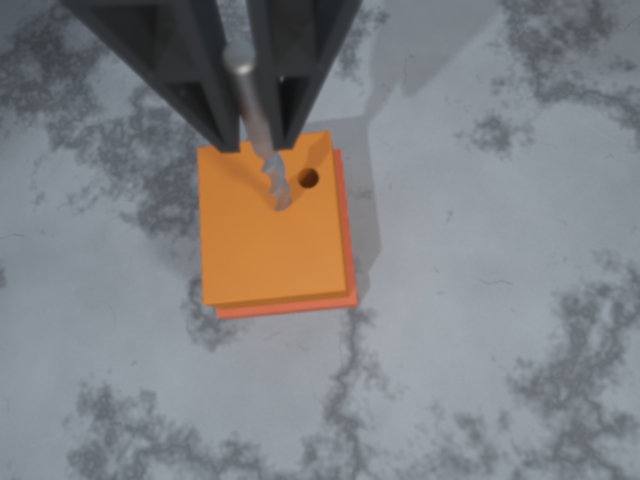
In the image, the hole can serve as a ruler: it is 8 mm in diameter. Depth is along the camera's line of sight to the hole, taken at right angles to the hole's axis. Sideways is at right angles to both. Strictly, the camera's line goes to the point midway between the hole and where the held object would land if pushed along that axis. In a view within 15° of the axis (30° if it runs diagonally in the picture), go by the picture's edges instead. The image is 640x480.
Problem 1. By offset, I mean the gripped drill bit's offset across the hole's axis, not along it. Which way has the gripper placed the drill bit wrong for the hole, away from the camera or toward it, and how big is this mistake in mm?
Toward the camera, 5.5 mm.
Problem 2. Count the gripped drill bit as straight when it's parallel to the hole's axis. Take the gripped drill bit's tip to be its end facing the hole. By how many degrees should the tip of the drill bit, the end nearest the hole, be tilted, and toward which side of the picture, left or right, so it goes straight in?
5° to the right
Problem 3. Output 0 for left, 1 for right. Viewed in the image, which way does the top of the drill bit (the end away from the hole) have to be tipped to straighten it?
0
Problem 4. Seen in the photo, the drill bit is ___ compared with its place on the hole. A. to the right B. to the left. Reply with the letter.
B
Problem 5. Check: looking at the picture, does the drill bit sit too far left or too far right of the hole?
Too far left
